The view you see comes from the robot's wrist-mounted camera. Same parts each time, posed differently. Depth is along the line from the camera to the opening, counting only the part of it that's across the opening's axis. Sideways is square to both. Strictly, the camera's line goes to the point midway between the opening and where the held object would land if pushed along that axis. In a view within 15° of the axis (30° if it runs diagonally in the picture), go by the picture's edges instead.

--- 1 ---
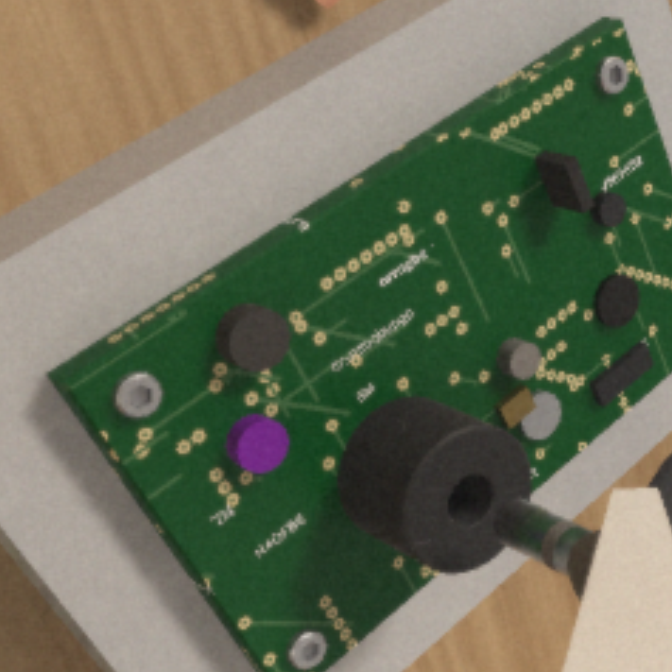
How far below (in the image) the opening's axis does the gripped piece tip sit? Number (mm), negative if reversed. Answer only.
0.0
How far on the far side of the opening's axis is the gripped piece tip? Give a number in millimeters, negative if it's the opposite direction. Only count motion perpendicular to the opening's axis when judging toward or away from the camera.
0.0
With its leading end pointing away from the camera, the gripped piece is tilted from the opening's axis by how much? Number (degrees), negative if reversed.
0
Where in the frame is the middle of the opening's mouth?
(471, 500)

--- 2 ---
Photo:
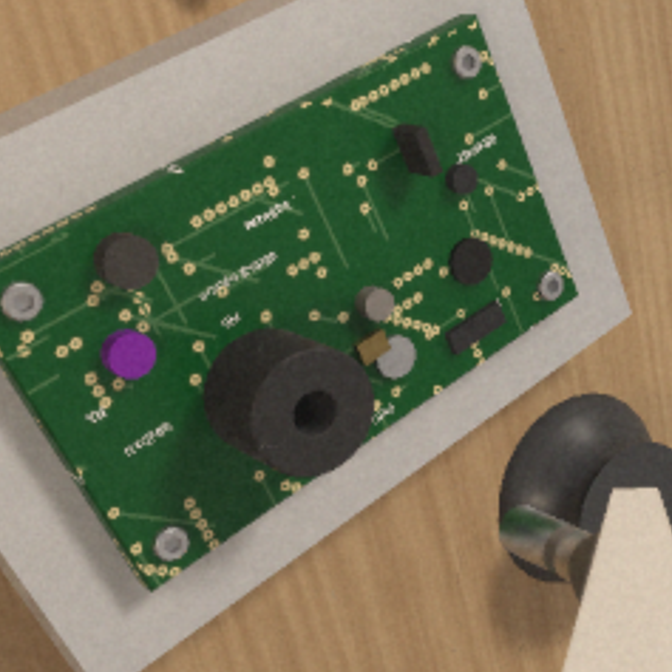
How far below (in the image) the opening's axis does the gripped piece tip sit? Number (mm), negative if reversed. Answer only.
+2.2
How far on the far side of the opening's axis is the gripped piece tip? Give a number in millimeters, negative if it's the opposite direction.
+1.8
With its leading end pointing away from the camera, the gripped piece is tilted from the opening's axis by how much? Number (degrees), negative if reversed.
+2
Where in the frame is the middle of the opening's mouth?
(315, 413)

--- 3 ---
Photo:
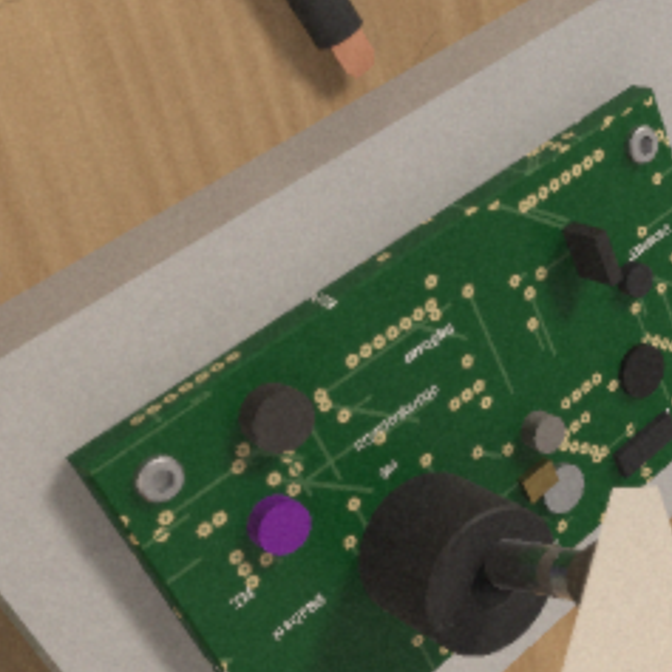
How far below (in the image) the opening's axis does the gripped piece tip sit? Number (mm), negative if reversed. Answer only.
-2.4
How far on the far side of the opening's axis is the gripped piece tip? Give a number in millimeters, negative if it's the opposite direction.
-2.1
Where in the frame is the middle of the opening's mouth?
(496, 582)

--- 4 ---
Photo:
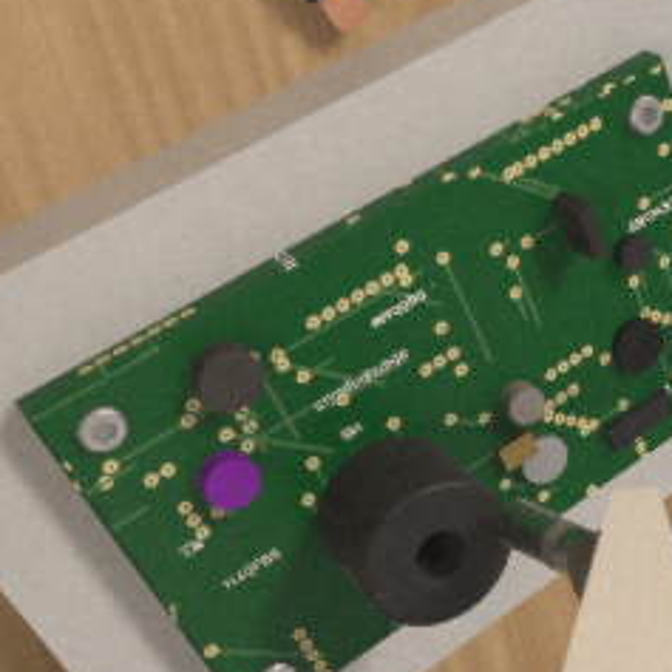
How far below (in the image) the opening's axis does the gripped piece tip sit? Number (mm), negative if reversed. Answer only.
-8.5
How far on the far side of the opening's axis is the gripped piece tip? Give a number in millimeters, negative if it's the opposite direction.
+0.9
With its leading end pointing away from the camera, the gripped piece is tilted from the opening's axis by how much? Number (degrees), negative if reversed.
-2
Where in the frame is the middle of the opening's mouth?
(442, 556)

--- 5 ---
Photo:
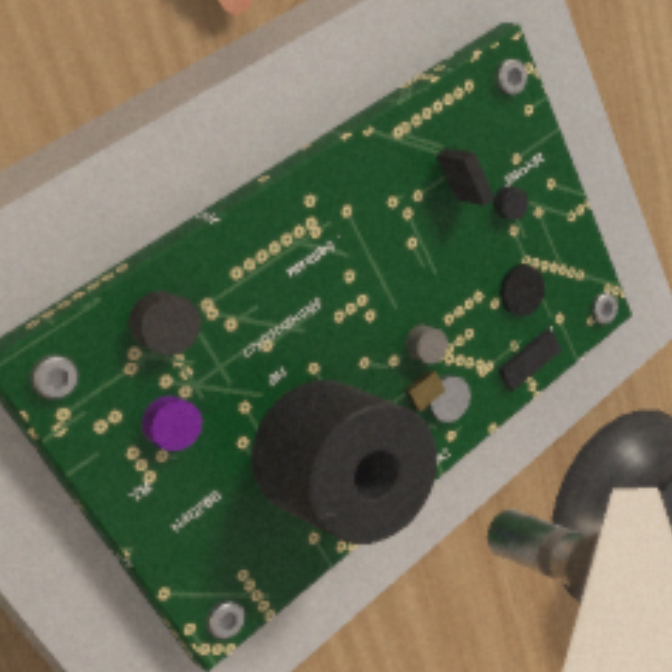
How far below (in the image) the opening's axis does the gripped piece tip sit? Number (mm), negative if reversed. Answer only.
-0.2
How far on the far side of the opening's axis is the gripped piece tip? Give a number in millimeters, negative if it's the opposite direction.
+0.2
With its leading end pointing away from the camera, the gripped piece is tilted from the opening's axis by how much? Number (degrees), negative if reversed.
-1
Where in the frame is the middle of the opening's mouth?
(377, 475)

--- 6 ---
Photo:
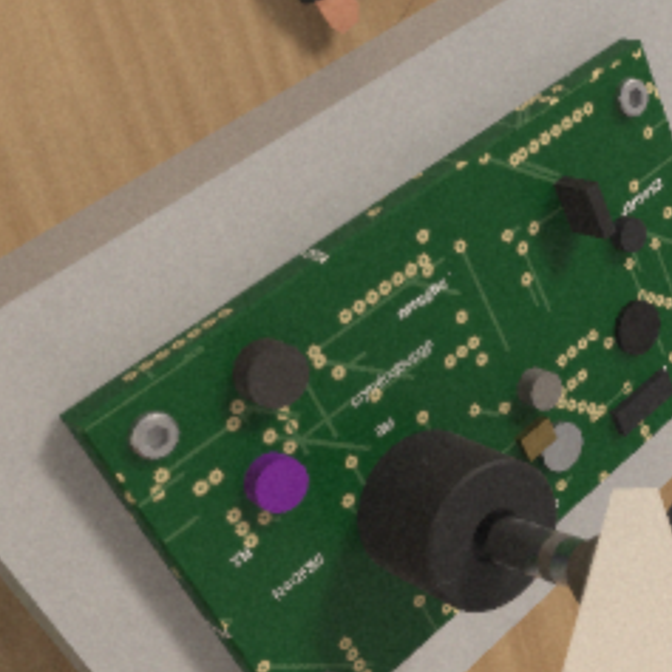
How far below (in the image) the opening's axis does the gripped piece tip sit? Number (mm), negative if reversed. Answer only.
-0.1
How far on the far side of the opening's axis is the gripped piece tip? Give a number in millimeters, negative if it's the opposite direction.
-0.1
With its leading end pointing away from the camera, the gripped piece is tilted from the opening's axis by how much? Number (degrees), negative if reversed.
0
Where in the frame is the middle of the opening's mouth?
(496, 537)

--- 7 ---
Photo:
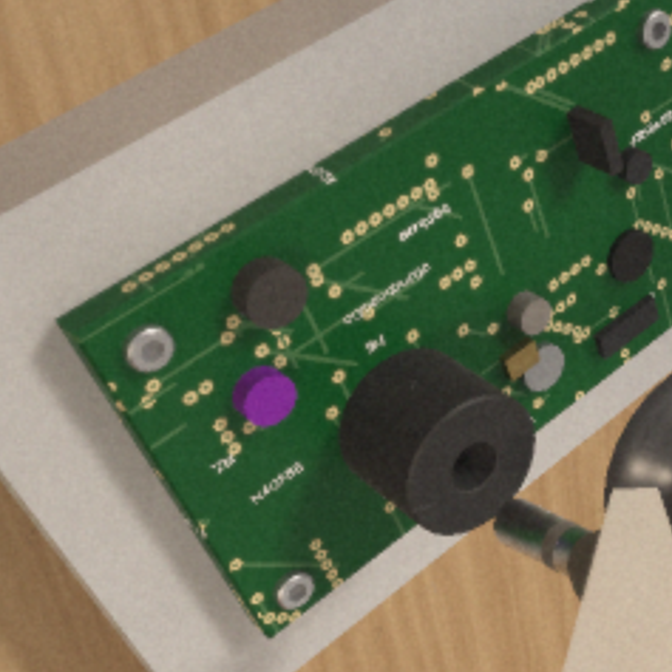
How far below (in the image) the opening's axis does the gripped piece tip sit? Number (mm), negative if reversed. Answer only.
+2.5
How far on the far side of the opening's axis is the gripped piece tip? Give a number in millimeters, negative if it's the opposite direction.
+1.5
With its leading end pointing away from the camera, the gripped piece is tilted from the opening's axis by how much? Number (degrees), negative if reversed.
+8
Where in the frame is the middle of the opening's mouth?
(475, 467)

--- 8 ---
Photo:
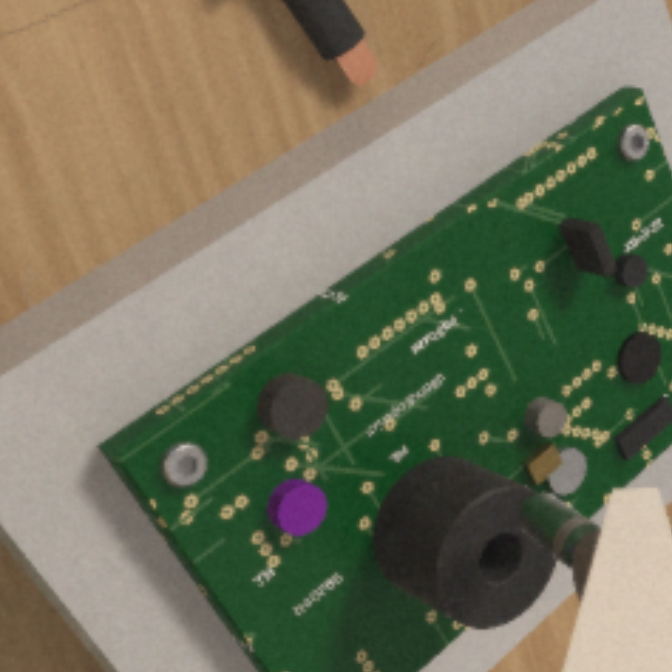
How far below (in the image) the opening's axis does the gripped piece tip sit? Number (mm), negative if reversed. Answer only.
-6.7
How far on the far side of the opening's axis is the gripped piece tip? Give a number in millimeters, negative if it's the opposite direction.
-5.8
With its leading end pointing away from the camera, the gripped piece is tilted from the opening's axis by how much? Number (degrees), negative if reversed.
+7
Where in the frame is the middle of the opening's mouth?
(502, 558)
